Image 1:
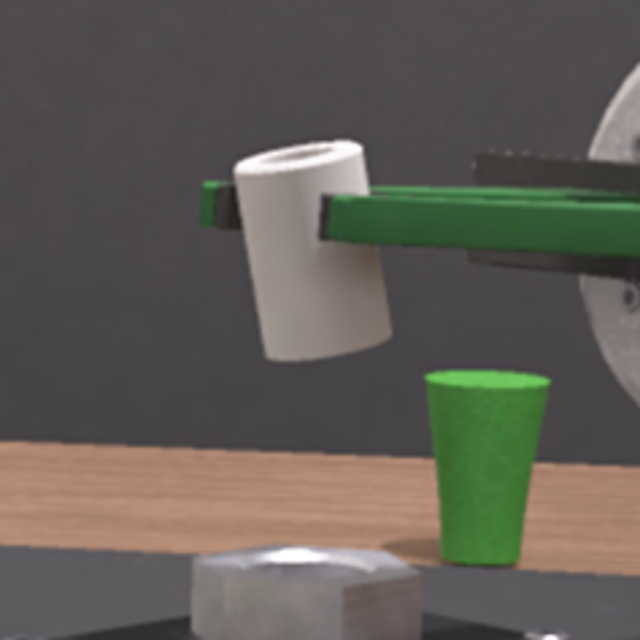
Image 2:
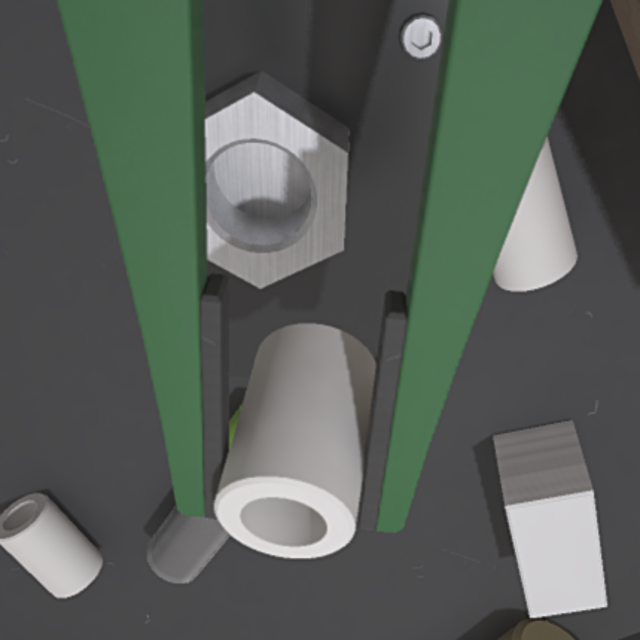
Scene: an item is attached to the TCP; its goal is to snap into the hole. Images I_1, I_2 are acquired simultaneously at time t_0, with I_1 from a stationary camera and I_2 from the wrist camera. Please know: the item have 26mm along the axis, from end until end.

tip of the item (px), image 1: (328, 344)
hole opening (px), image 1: (307, 564)
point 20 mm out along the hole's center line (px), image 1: (311, 424)
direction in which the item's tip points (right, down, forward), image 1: [0.18, 0.96, 0.22]
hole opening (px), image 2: (257, 198)
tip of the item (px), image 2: (316, 369)
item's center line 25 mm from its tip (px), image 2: (285, 515)
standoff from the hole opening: 33.1 mm
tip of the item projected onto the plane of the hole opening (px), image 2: (327, 257)
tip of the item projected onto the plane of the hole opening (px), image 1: (321, 584)
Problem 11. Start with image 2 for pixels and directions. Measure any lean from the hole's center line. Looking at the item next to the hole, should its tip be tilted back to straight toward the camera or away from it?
Its tip should be tilted back away from the camera.
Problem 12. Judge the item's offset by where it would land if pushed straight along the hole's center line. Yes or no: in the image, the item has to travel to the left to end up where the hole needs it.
Yes
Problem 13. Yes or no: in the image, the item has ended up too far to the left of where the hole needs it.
No
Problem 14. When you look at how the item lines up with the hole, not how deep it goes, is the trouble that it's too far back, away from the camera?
Yes
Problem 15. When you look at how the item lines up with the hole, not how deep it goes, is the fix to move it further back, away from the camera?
No
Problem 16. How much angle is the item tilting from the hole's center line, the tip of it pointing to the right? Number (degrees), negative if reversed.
4
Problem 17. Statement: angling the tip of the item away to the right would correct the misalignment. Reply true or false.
false
